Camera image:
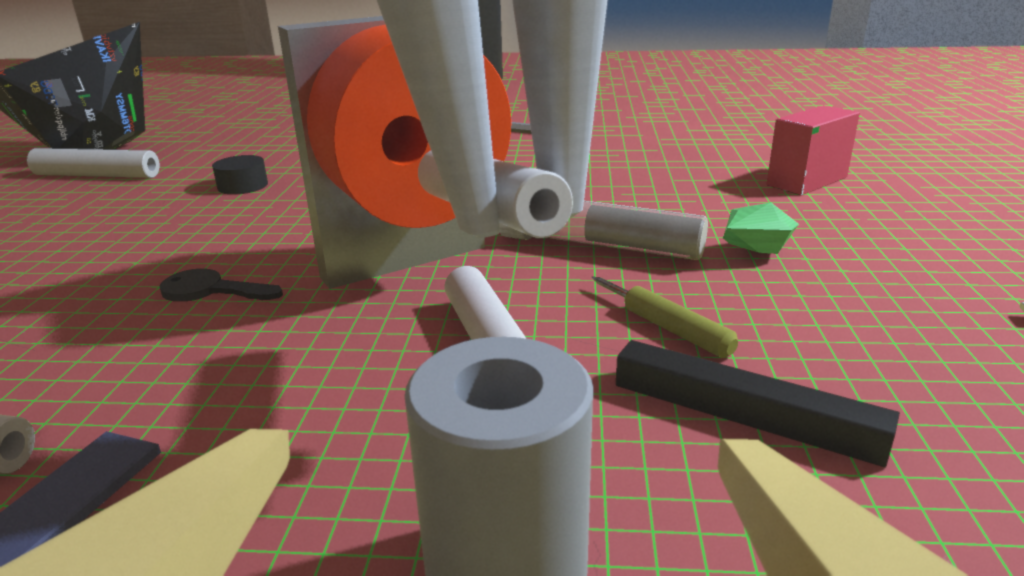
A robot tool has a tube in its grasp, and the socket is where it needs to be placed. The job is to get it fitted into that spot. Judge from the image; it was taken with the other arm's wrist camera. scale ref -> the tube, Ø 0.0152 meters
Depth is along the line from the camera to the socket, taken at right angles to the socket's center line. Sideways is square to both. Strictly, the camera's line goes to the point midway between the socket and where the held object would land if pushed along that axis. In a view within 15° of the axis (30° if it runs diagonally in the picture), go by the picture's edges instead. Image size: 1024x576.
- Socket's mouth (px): (405, 140)
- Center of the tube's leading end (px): (441, 172)
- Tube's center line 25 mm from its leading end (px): (469, 181)
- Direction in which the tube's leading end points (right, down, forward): [-0.42, -0.25, 0.87]
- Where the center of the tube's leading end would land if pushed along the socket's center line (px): (406, 151)
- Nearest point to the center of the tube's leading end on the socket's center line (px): (440, 160)
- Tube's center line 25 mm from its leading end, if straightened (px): (479, 195)

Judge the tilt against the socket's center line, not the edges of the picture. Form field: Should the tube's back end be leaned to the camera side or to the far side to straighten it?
The back end should be leaned 11° to the far side.

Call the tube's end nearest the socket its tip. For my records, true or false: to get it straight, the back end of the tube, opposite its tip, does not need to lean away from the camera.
False

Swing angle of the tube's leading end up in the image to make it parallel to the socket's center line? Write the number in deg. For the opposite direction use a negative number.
5

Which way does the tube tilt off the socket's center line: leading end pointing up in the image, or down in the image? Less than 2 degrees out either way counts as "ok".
Down

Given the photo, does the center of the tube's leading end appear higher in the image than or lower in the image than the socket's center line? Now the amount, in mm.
3.0 mm lower

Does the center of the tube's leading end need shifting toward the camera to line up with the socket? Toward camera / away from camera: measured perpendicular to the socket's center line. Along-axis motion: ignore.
Yes

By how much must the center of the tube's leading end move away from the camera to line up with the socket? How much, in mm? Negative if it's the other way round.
-2.3
